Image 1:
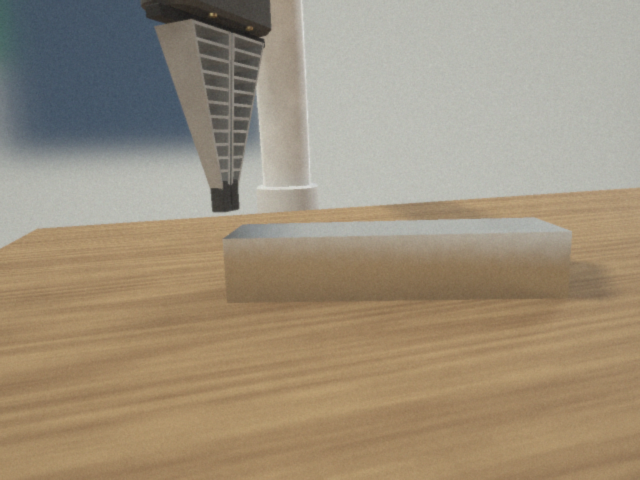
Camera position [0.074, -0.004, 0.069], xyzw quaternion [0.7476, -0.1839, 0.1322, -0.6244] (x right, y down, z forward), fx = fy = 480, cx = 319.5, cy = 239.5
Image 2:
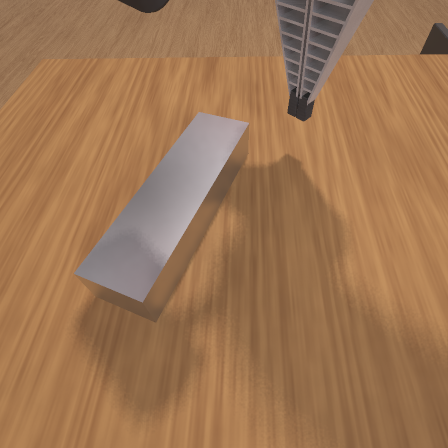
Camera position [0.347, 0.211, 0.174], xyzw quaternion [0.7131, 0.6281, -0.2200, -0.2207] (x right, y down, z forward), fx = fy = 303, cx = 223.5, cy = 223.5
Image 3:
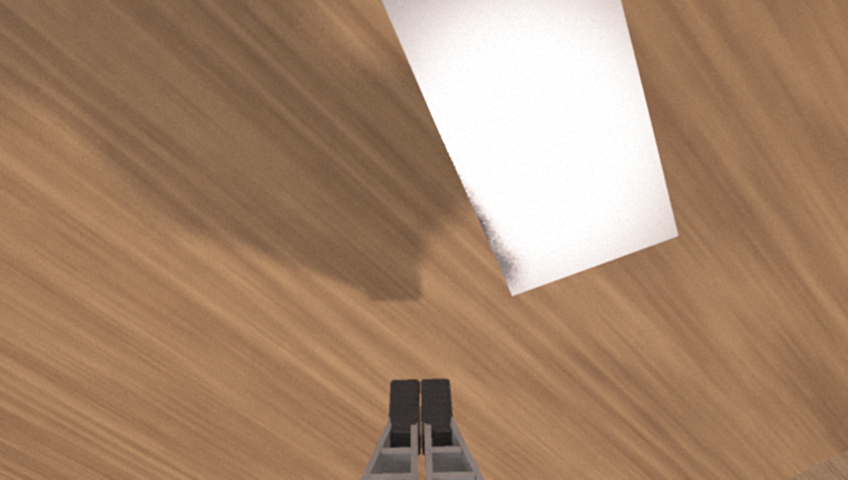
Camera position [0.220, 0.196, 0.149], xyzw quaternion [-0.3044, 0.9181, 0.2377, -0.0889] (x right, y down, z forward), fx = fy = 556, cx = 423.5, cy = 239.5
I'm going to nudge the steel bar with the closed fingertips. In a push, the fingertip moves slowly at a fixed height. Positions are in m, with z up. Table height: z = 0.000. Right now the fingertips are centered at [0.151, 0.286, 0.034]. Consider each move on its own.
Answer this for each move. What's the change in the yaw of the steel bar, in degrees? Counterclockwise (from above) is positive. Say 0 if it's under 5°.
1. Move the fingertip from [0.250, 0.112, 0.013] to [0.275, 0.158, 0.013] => 19
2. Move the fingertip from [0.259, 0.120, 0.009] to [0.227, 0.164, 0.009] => 13
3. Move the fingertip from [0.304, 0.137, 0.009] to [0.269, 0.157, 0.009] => 0
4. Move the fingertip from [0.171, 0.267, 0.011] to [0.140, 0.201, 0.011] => 30
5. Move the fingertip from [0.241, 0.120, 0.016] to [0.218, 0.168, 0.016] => 11
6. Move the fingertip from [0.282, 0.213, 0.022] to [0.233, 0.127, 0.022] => -41
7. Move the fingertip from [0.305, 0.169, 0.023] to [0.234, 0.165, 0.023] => -14
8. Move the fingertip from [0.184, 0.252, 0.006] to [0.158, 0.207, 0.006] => 25
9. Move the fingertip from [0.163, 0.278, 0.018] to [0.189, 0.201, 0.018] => 21
